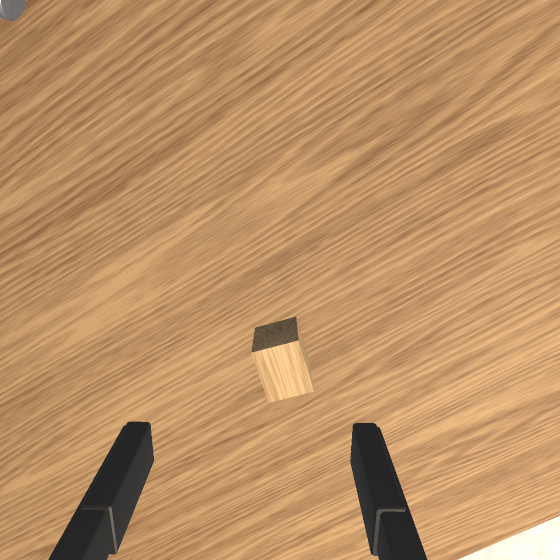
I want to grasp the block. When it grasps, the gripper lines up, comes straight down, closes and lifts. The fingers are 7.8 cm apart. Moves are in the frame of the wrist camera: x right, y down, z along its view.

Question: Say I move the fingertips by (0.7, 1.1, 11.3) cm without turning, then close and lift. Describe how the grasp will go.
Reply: A finger catches its edge, and pushes it aside.

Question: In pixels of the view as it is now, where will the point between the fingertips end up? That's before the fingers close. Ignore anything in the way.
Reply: (273, 392)

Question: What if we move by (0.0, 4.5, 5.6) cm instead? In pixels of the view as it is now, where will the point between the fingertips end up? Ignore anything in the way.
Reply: (259, 486)

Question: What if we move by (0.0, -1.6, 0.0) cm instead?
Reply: (252, 401)

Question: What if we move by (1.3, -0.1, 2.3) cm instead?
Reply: (285, 419)

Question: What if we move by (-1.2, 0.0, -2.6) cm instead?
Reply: (210, 473)
